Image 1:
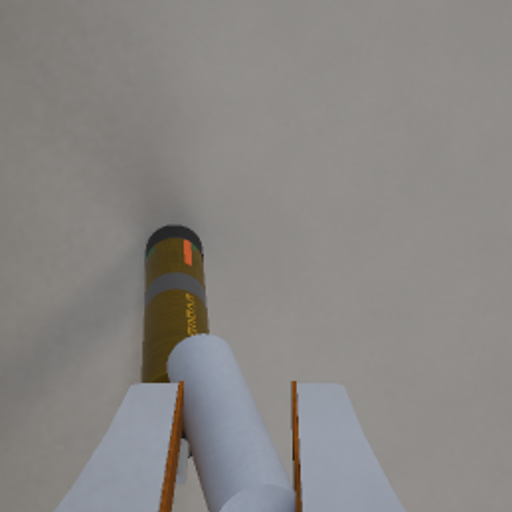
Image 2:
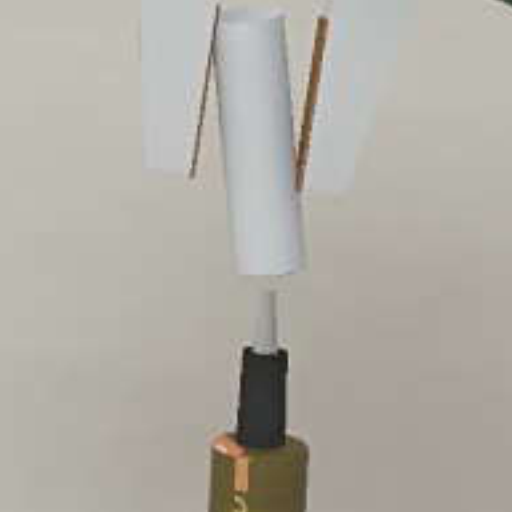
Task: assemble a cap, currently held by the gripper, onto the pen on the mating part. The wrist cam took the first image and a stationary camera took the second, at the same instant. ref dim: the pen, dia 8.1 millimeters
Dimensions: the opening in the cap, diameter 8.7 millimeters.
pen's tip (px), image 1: [179, 480]
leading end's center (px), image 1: [200, 363]
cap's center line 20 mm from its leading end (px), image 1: [226, 433]
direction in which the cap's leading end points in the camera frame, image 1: [-0.25, -0.40, 0.88]
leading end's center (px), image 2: [269, 267]
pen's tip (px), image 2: [268, 289]
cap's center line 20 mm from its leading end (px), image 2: [257, 140]
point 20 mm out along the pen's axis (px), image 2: [274, 166]
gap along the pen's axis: 10.6 mm
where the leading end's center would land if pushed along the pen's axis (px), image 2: [266, 336]
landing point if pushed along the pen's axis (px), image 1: [198, 329]
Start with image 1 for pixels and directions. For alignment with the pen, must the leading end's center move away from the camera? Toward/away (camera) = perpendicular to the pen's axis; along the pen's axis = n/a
yes
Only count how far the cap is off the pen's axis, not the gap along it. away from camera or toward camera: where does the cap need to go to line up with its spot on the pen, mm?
away from camera, 32.5 mm
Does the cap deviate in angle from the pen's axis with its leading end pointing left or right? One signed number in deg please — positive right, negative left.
-8
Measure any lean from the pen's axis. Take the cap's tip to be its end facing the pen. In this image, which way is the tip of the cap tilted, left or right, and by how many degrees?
Left, 8 degrees
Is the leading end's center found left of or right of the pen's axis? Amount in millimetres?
4.4 mm right
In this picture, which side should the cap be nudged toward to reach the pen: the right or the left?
It should be nudged toward the left.
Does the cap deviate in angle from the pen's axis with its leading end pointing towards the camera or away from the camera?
away
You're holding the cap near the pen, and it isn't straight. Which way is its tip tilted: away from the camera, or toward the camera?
away
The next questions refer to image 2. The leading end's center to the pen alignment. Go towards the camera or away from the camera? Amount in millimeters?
32.8 mm away
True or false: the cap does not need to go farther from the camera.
False
